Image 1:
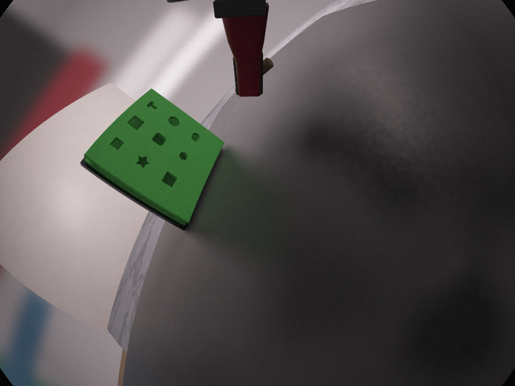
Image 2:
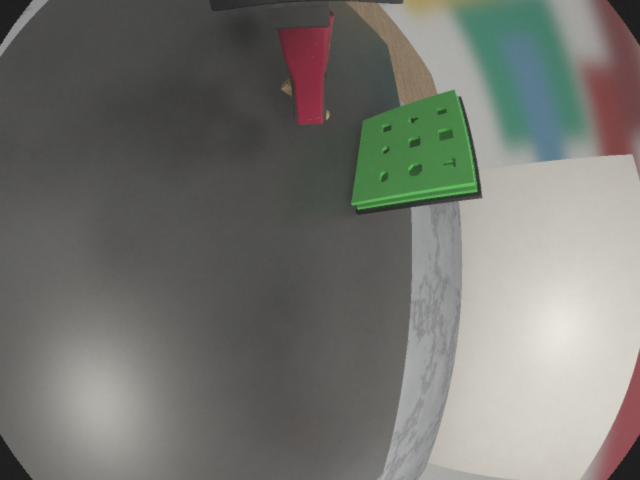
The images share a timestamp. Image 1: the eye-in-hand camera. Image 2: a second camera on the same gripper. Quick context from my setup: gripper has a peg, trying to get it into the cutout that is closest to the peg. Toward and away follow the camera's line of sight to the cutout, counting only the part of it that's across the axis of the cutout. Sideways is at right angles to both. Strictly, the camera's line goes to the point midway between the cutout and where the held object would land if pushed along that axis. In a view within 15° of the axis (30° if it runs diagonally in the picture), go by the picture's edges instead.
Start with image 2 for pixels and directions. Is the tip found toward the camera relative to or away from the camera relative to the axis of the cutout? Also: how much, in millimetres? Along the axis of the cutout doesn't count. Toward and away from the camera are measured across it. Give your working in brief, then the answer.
Image 2: tip at (325, 116), cutout at (383, 176)
Image 1: tip at (238, 91), cutout at (195, 136)
Let g be the gap along the axis, d the offset away from image 2's camera, and s the offset to the right in image 2
s ≈ 1.5 mm
In image 2 it looks 44.5 mm out along the axis: 0.71 g + 0.71 d = 44.5
In image 1 it looks 40.4 mm out along the axis: 0.69 g - 0.52 d - 0.5 s = 40.4
Solving: g = 60.9 mm, d = 1.7 mm
Answer: 1.7 mm away
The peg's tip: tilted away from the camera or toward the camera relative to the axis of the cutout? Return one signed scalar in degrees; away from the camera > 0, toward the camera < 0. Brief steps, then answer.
If it were straight, the peg would be seen about 65° from end-on
It's seen about 65° from end-on
Its tail end leans 65 - 65 = 0°
Answer: 0
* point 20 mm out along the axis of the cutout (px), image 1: (207, 123)
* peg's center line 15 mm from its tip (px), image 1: (253, 76)
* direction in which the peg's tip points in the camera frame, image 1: [-0.67, 0.33, 0.66]
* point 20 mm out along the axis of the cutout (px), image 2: (368, 160)
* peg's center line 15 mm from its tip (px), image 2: (305, 100)
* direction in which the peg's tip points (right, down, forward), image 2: [0.68, 0.31, 0.66]
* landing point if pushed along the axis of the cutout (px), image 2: (383, 173)
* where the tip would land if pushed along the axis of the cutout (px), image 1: (194, 138)
